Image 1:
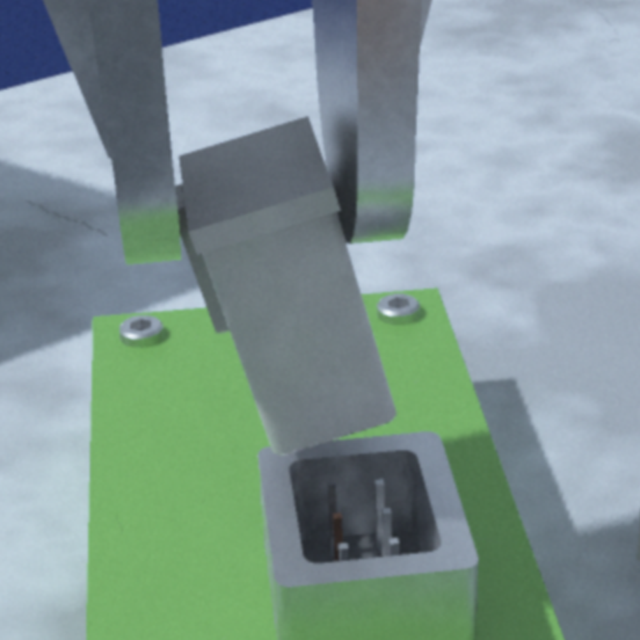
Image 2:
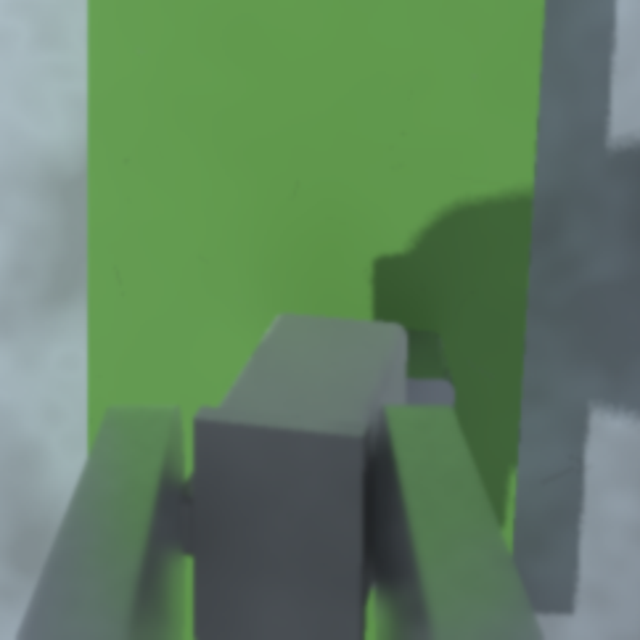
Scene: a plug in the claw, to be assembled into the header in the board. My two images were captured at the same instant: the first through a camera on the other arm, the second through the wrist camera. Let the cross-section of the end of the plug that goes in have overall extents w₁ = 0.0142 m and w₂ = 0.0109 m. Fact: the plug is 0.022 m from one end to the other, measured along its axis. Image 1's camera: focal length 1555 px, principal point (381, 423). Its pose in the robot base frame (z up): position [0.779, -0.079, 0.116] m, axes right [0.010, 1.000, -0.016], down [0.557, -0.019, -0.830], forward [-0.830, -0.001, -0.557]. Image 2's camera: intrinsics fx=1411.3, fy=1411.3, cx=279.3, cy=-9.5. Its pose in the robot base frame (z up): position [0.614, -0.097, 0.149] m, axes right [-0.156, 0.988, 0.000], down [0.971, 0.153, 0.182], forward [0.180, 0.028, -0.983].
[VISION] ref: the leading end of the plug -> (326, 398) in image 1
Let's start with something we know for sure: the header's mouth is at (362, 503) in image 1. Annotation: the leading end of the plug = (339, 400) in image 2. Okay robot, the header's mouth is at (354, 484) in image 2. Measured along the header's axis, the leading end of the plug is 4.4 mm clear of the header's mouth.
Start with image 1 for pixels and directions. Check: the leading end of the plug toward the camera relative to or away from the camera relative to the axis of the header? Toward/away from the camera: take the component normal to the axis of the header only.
away
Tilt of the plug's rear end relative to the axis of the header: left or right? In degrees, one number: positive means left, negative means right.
13
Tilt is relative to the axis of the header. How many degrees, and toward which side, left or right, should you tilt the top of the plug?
13 degrees, right
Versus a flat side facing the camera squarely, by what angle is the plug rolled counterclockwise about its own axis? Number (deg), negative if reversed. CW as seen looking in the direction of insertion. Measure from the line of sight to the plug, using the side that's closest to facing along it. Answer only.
-2
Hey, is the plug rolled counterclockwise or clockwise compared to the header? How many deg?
counterclockwise, 1°
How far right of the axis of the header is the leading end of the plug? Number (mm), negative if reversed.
-2.8
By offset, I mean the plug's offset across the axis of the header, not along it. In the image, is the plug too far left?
Yes
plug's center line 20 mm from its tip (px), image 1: (259, 195)
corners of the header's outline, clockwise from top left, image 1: (287, 460), (415, 448), (444, 550), (304, 565)
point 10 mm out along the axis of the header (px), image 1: (359, 403)
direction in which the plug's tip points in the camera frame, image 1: [0.25, 0.81, 0.54]
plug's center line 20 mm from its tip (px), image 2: (283, 523)
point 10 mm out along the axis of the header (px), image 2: (361, 551)
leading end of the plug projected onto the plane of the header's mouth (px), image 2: (337, 376)
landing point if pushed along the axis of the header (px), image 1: (327, 440)
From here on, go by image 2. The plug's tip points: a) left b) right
b
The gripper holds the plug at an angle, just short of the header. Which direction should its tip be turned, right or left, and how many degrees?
Left, 13 degrees
